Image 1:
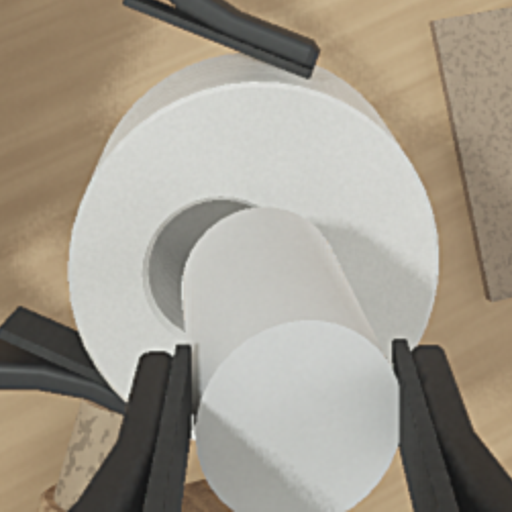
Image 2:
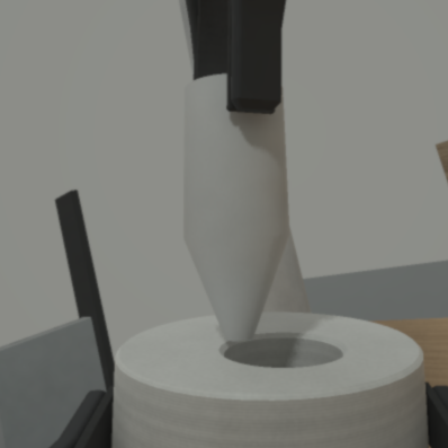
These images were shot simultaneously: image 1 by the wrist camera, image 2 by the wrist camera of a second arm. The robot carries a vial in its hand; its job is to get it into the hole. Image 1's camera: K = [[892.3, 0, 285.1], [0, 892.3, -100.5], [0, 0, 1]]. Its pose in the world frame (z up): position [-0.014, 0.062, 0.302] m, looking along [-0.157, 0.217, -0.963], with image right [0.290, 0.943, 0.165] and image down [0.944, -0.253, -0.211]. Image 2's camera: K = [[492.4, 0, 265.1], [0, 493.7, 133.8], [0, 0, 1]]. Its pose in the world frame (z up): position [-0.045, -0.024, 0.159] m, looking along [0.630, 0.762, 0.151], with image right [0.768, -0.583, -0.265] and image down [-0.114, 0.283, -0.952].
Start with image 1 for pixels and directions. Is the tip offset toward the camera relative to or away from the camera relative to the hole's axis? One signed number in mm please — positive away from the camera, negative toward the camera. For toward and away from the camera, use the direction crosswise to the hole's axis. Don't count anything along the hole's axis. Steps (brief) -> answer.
Image 1: tip at (244, 228), hole at (219, 272)
Image 2: tip at (239, 338), hole at (283, 347)
Let g be the gap along the axis, d the offset away from image 1's camera, and s the offset to the right in image 1
s ≈ 4.7 mm
In image 1 it looks -7.1 mm out along the axis: 0.41 g + 0.91 d - 0.03 s = -7.1
In image 2 it looks 1.8 mm out along the axis: 0.97 g + 0.11 d + 0.23 s = 1.8
Solving: g = 1.7 mm, d = -8.4 mm
=> -8.4
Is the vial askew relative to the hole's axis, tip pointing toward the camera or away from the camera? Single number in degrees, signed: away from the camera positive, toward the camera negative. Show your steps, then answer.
If it were straight, the vial would be seen about 22° from end-on
It's seen about 23° from end-on
Its back end leans 23 - 22 = 1° away from the camera, so its tip points toward the camera
=> -1
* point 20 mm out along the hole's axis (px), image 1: (219, 328)
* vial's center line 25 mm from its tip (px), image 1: (263, 294)
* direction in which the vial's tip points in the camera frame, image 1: [-0.16, -0.03, 0.99]
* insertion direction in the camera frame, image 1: [-0.07, -0.03, 1.00]
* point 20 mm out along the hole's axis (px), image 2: (281, 253)
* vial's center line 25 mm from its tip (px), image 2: (236, 223)
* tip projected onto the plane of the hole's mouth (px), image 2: (239, 347)
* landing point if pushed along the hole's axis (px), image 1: (244, 224)
